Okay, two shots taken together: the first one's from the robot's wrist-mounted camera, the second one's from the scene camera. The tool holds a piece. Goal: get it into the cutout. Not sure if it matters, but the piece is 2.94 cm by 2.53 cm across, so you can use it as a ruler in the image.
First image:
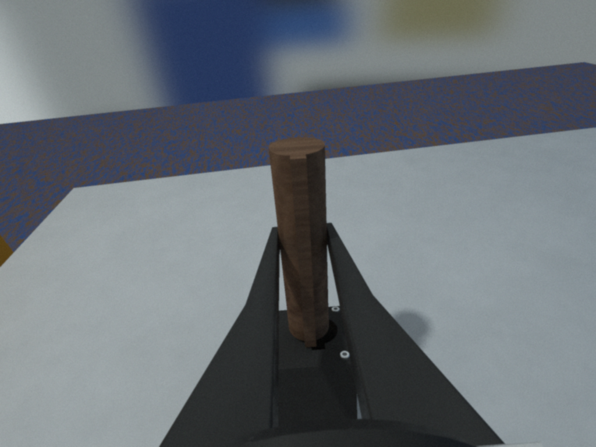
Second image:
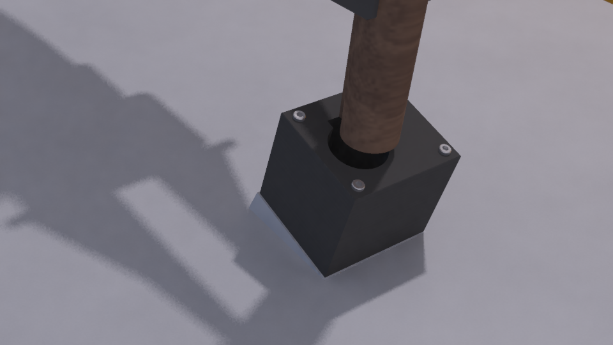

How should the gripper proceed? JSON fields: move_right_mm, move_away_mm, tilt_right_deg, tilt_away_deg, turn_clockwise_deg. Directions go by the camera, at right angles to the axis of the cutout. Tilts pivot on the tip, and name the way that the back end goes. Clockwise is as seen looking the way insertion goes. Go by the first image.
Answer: {"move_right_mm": 4.6, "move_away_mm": 0.1, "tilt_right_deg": -1, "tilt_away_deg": 10, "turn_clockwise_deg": 1}
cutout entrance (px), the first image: [316, 330]
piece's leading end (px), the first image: [308, 324]
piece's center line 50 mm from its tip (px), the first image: [304, 262]
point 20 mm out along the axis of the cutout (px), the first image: [314, 303]
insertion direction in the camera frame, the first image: [0.08, 0.93, 0.36]
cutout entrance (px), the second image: [358, 145]
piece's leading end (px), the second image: [369, 134]
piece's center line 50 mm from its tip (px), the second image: [388, 31]
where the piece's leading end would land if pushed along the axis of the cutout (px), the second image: [366, 142]
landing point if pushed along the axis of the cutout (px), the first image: [309, 330]

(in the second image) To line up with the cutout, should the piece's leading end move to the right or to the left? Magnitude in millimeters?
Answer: left, 2.8 mm

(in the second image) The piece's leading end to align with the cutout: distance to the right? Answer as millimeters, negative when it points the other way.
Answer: -2.8
